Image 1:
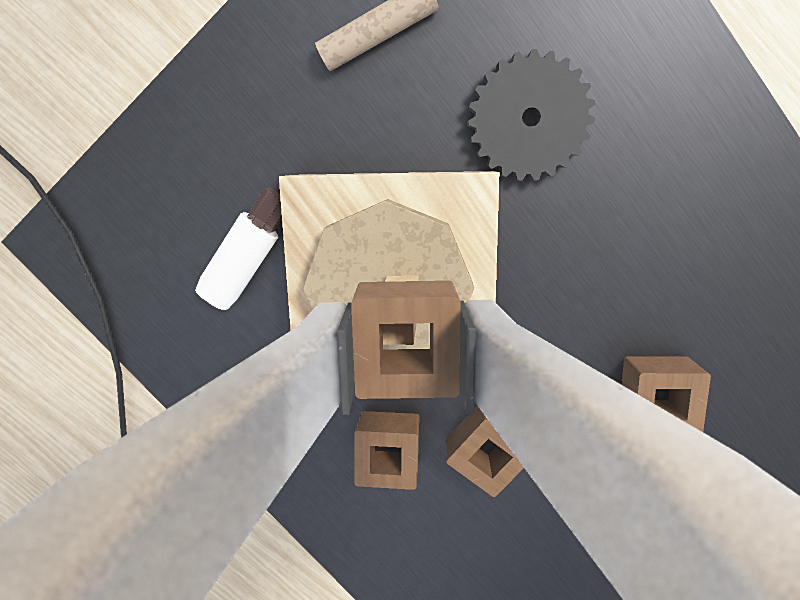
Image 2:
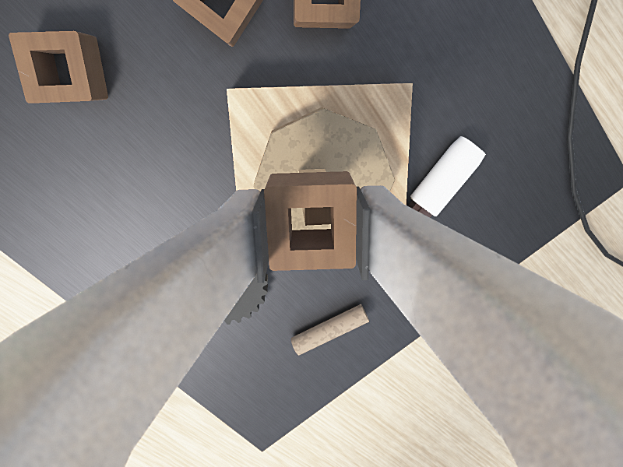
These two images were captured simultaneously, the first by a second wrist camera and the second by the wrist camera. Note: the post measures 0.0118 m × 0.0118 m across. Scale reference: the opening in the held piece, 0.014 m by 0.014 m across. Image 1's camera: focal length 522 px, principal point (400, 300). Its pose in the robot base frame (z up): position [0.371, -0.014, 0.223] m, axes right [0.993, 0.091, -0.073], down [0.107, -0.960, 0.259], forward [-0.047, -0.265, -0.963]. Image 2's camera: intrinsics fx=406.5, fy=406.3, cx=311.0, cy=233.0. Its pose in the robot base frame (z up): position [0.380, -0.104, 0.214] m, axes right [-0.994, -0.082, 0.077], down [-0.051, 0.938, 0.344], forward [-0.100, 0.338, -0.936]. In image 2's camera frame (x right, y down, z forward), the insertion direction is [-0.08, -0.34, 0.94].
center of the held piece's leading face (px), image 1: (406, 326)
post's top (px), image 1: (393, 326)
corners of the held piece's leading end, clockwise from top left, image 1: (357, 281), (453, 280), (452, 369), (361, 371)
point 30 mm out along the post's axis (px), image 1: (383, 363)
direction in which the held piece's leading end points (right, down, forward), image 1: [0.01, -0.26, 0.97]
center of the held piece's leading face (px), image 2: (310, 210)
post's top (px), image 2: (321, 209)
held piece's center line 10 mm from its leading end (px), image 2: (311, 219)
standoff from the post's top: 1 mm
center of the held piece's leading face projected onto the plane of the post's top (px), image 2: (310, 210)
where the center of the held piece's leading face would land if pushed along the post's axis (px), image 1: (406, 325)

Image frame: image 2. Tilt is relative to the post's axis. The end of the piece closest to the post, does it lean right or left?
It leans right.

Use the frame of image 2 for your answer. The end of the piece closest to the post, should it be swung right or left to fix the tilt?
It should be swung left.

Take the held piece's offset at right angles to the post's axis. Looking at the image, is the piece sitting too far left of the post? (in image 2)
Yes

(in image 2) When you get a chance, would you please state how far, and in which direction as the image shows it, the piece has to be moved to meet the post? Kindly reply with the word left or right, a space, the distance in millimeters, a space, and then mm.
right 4 mm
